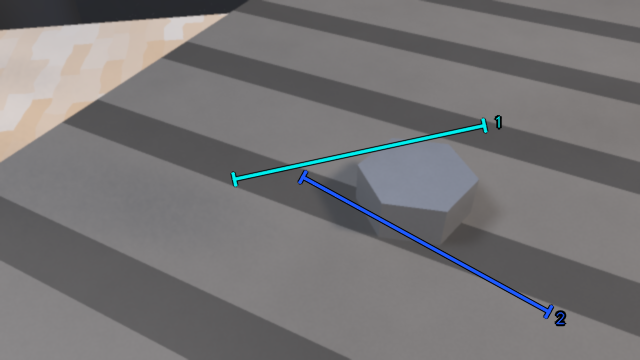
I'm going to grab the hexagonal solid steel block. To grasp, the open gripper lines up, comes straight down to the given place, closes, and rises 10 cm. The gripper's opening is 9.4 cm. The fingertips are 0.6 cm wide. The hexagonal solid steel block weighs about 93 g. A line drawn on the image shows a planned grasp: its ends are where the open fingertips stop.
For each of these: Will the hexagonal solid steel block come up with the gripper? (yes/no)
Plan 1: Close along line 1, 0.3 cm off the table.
no
